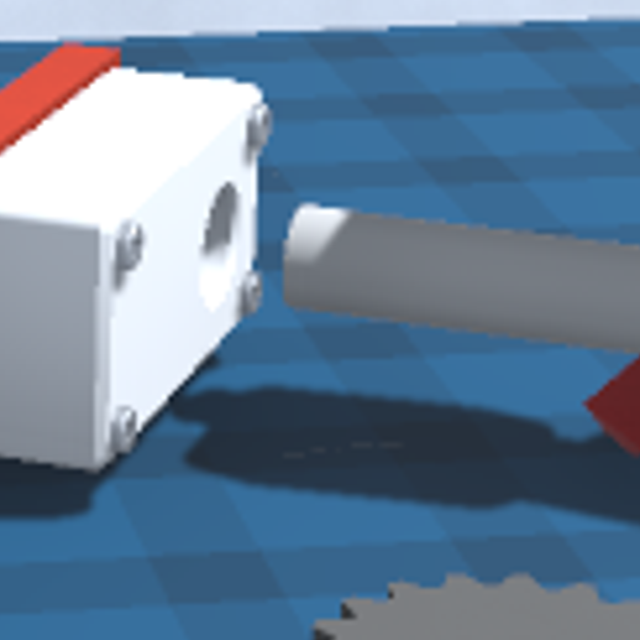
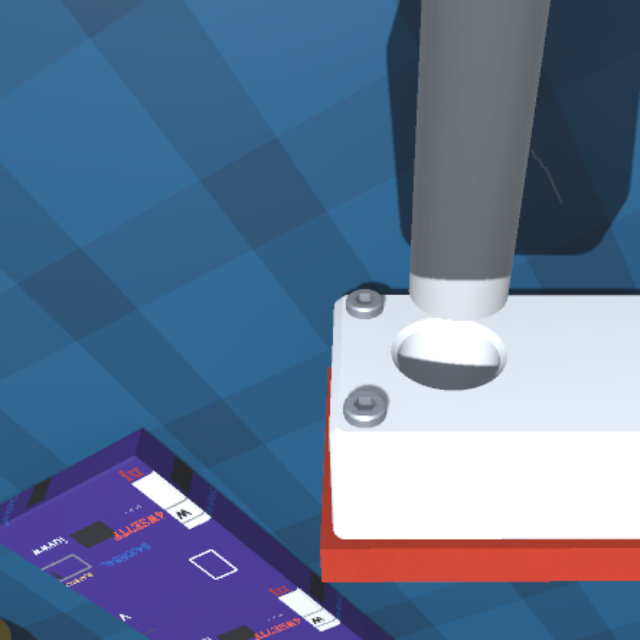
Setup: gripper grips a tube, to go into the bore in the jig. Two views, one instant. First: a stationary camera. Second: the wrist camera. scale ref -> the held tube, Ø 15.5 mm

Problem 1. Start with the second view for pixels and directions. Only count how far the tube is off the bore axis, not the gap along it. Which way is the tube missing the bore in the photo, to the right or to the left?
It's missing it to the right.
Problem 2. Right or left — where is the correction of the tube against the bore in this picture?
Left
